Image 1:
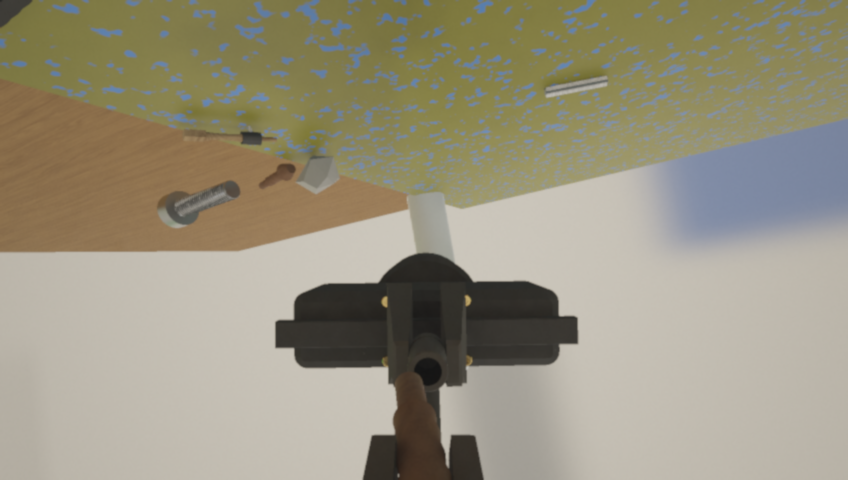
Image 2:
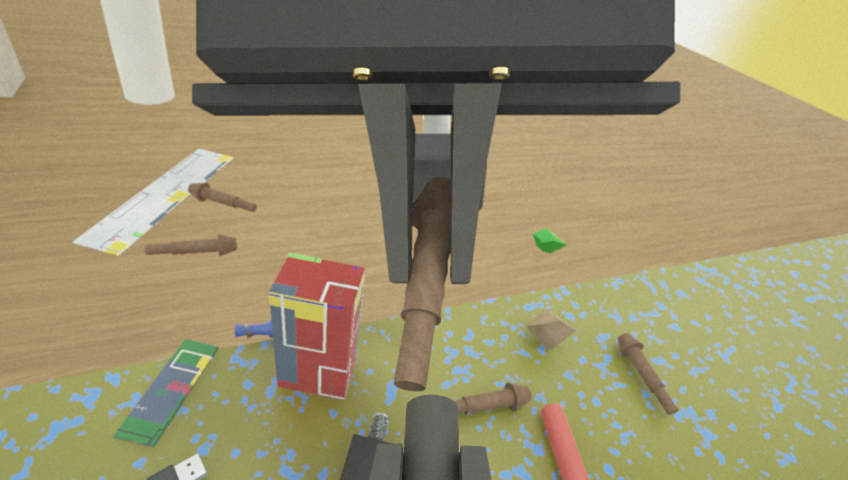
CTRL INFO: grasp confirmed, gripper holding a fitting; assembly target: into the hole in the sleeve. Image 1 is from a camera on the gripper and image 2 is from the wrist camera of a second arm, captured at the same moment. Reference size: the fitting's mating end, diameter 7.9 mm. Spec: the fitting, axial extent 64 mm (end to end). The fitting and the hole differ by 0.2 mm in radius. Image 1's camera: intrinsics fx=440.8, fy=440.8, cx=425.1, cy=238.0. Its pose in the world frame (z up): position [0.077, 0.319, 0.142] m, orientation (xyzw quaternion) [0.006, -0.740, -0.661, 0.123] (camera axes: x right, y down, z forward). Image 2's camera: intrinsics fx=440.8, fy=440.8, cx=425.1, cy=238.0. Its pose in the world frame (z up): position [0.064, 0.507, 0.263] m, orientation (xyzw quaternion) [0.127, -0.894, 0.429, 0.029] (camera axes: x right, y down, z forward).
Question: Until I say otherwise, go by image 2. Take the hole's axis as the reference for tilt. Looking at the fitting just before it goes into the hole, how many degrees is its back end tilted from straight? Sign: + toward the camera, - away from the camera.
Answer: +10°

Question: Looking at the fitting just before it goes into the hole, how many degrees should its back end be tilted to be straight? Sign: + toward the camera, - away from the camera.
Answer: -10°

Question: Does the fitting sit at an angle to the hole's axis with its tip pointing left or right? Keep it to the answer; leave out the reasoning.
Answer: left

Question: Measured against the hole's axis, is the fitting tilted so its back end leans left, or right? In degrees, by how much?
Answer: right, 6°

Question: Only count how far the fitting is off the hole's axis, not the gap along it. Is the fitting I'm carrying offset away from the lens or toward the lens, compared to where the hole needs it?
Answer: It's offset toward the lens.

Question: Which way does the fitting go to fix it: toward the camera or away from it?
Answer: Away from the camera, 2 mm.
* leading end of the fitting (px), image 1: (408, 384)
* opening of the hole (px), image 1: (427, 371)
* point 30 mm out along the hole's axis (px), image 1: (428, 411)
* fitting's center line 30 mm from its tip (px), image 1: (419, 451)
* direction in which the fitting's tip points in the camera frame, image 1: [-0.12, -0.17, 0.98]
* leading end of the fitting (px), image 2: (409, 386)
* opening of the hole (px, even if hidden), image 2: (432, 405)
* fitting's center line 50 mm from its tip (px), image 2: (436, 221)
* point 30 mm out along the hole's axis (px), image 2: (434, 303)
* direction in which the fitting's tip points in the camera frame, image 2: [-0.14, 0.81, -0.57]
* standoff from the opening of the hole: 4 mm
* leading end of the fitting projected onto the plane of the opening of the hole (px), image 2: (408, 400)
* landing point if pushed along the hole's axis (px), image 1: (409, 380)

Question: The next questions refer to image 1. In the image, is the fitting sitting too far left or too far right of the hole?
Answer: Left

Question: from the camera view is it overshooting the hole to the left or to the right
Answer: to the left
